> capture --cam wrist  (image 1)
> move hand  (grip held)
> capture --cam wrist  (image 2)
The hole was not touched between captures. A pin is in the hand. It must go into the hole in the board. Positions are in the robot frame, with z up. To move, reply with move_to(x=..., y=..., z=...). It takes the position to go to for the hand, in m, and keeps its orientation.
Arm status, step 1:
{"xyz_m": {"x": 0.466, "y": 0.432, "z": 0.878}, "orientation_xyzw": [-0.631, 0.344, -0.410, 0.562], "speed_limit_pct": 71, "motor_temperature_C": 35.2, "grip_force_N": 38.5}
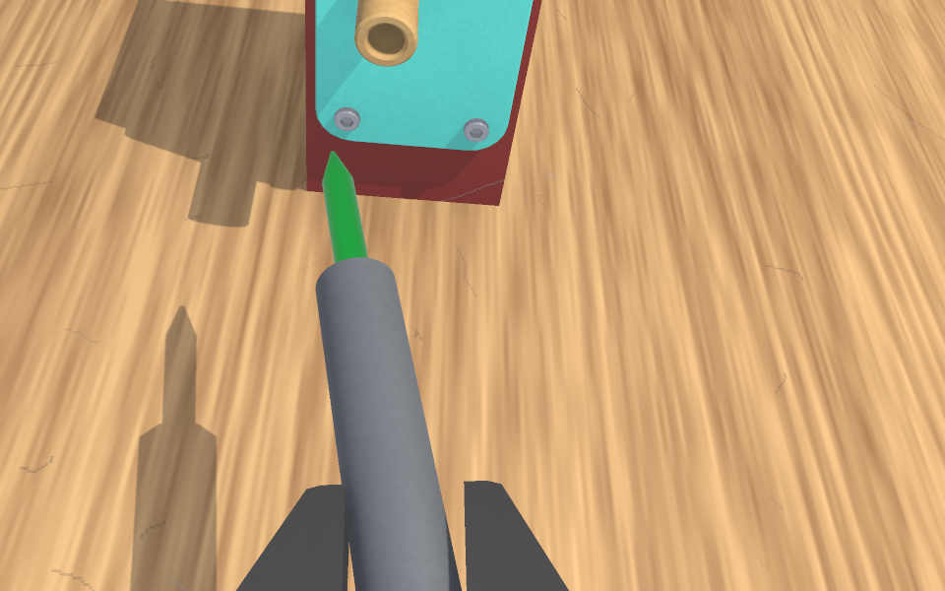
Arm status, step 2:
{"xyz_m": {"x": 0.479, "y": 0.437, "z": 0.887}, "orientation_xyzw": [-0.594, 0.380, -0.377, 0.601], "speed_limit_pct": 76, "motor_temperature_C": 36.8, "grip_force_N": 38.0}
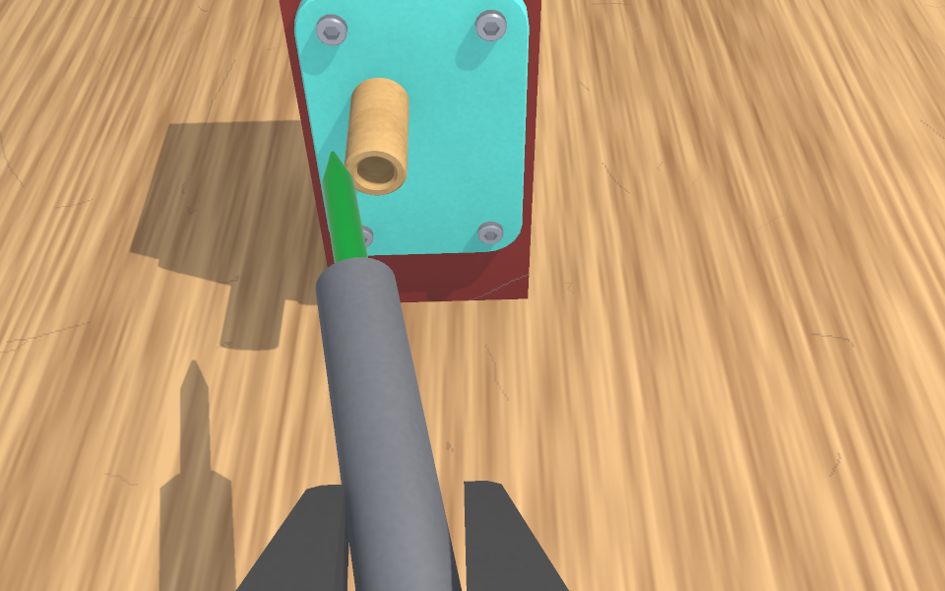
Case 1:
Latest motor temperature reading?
36.8 C
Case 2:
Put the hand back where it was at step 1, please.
move_to(x=0.466, y=0.432, z=0.878)
